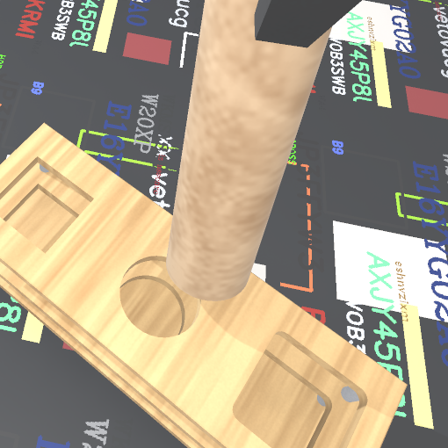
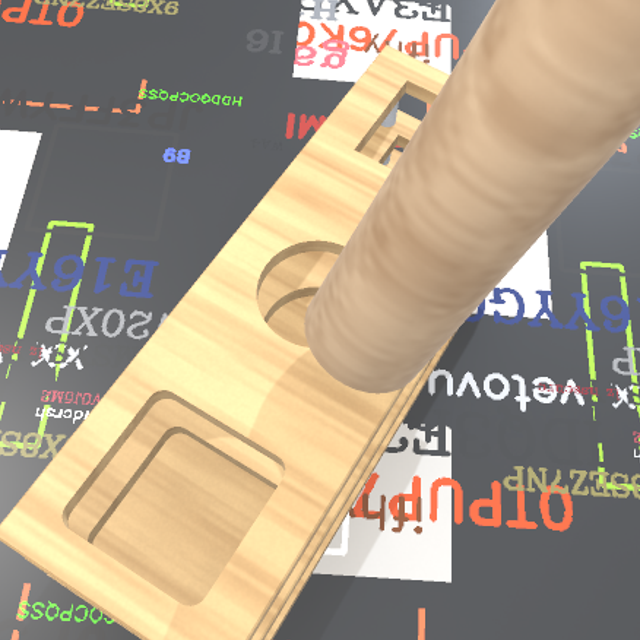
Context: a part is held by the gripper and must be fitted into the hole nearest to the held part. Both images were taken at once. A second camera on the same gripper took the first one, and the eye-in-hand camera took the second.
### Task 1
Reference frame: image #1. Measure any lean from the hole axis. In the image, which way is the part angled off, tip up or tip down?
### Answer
Tip down
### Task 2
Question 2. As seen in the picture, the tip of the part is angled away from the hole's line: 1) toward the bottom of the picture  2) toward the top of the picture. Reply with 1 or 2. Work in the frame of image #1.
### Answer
1
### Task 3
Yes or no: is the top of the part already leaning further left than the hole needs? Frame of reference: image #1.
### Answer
yes
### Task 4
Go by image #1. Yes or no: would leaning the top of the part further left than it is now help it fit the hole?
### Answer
no
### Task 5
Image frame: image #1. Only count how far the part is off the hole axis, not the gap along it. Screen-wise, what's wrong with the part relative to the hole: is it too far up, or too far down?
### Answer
It's too far up on the screen.
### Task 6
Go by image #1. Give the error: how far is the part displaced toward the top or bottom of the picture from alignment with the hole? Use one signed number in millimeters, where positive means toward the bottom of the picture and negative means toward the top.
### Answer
-8 mm
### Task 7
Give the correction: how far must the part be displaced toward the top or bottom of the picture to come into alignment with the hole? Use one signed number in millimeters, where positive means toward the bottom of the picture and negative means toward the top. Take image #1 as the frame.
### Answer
+8 mm
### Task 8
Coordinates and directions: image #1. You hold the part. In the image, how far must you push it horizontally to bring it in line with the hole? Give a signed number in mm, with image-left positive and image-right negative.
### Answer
+15 mm
